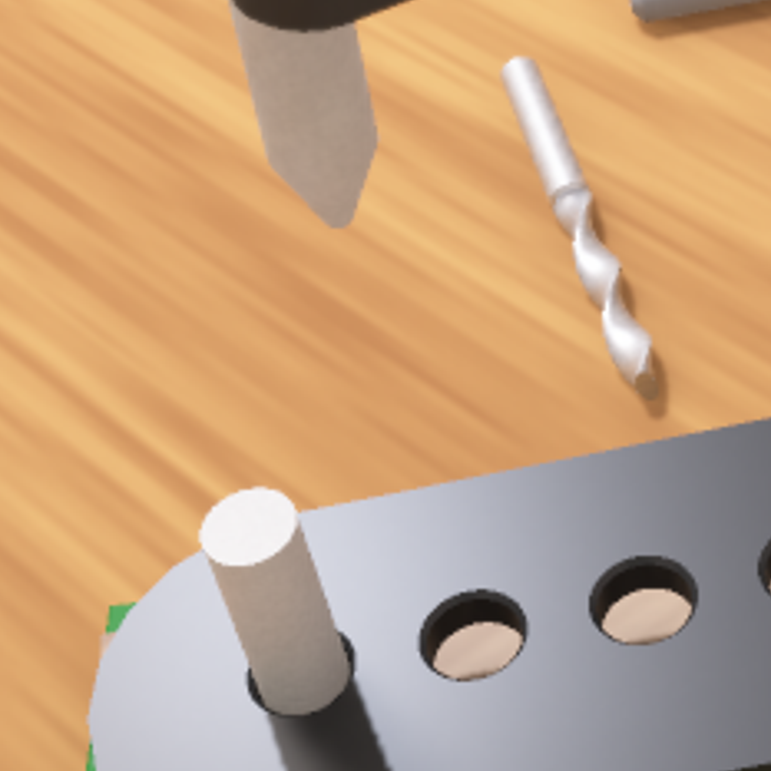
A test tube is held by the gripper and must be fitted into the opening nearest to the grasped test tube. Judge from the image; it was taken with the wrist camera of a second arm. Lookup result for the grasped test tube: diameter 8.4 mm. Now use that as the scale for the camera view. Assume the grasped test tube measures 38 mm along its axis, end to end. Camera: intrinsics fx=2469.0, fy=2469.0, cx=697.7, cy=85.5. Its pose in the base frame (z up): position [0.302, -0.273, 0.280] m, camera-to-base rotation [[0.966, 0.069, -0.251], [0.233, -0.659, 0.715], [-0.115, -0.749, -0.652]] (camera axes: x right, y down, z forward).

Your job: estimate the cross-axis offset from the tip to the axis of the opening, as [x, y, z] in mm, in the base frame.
[-0.4, 2.5, 0.0]
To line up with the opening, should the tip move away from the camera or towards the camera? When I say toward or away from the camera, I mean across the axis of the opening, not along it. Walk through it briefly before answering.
Tip at [339, 219], opening at [473, 634]
Gap along the axis ≈ 56.2 mm
Pushed straight in, it lands at [468, 657]
Its miss has a component of 20.5 px towards the camera
Scale that way ≈ 8.74 px/mm
Offset = 20.5 / 8.74 = 2.3 mm
Final answer: away
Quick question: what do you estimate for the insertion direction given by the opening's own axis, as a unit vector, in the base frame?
[0.00, 0.00, -1.00]
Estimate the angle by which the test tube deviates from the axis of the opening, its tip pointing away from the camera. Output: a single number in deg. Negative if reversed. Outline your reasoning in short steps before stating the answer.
If it were straight, the test tube would be seen about 48° from end-on
It's seen about 49° from end-on
Its back end leans 49 - 48 = 1° away from the camera, so its tip points towards the camera
Final answer: -1
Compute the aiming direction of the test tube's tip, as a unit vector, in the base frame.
[-0.03, -0.03, -1.00]
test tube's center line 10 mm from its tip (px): [316, 120]
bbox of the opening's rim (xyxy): [424, 595, 521, 675]
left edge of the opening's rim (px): [426, 649]
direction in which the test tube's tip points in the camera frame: [0.07, 0.77, 0.64]
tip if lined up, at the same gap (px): [346, 196]
